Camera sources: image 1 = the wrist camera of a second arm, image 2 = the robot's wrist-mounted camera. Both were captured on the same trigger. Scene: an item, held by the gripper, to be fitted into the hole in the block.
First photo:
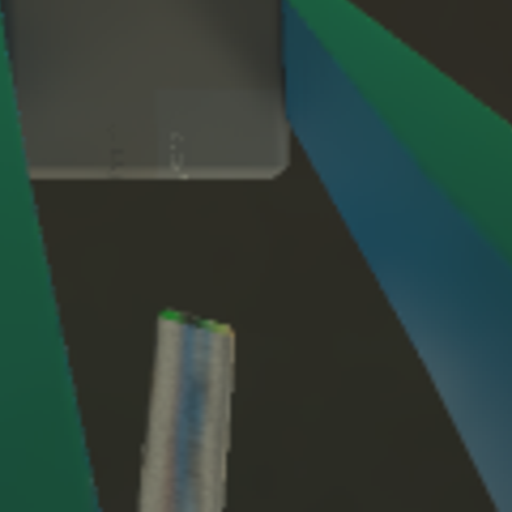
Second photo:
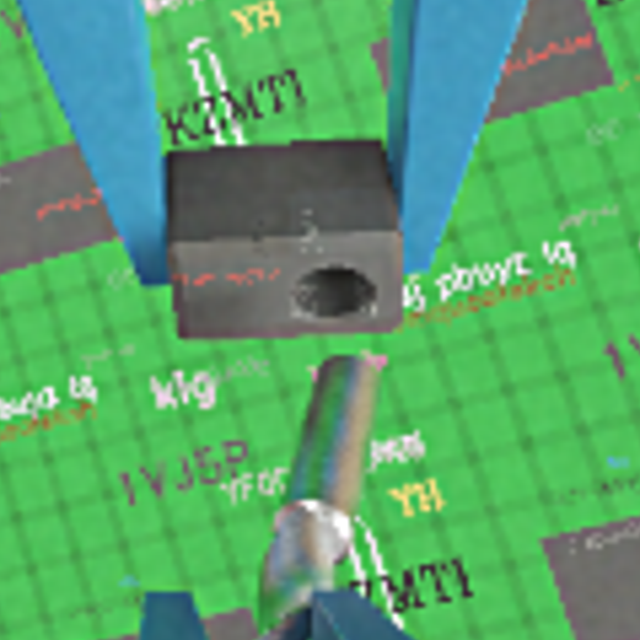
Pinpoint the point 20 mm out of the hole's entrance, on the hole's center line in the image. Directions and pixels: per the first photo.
[188, 324]
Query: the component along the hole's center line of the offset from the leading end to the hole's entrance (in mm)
17.7 mm
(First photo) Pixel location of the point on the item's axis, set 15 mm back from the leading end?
[183, 474]
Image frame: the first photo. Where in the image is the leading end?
[196, 317]
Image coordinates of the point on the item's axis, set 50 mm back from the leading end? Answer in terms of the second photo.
[292, 616]
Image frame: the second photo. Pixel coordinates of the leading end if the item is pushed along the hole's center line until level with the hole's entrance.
[335, 281]
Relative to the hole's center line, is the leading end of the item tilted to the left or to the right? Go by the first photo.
Right
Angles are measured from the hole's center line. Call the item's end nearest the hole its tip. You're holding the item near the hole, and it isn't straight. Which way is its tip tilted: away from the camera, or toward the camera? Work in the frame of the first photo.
away
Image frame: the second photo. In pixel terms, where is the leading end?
[349, 380]
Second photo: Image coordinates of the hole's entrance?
[332, 296]
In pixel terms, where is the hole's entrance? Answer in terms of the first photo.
[183, 148]
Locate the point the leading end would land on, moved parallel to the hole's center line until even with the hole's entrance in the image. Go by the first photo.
[192, 158]
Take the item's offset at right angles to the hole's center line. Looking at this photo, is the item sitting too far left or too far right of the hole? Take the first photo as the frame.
It's sitting too far right.
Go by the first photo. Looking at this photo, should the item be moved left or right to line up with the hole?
It should be moved left.
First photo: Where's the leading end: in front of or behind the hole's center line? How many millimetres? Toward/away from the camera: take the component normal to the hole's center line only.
In front, 3.0 mm
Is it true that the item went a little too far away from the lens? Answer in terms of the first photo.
No
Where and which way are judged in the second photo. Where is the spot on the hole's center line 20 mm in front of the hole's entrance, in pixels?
[348, 409]
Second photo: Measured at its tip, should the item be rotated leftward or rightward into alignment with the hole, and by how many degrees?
Leftward, 10.7°
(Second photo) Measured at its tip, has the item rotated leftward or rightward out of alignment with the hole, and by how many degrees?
Rightward, 10.7°
